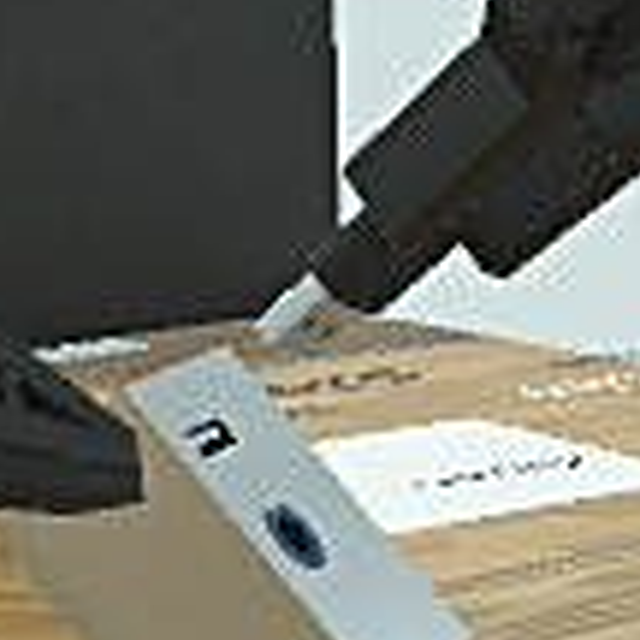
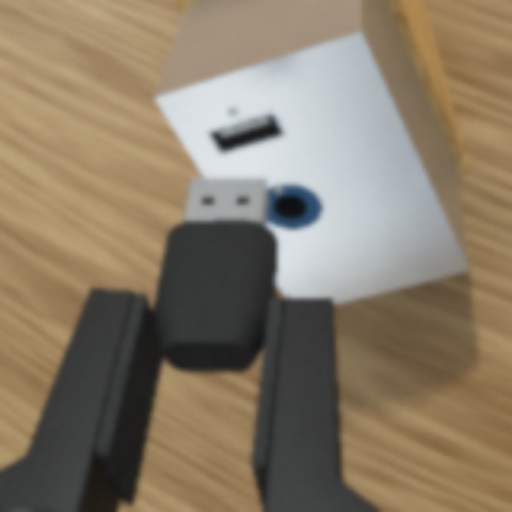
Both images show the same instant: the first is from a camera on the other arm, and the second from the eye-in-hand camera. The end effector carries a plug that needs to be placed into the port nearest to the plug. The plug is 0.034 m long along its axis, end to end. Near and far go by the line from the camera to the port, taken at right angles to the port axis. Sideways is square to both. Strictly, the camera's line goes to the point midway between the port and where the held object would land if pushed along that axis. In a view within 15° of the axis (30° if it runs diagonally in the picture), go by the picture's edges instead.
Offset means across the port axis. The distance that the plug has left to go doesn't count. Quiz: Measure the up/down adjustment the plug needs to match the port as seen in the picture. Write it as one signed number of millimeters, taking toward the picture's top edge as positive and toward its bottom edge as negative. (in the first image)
-3.2 mm
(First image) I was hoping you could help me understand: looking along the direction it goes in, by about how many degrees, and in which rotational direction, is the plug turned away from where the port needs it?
20° clockwise
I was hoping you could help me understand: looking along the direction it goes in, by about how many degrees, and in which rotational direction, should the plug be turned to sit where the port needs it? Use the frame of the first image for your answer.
20° counterclockwise
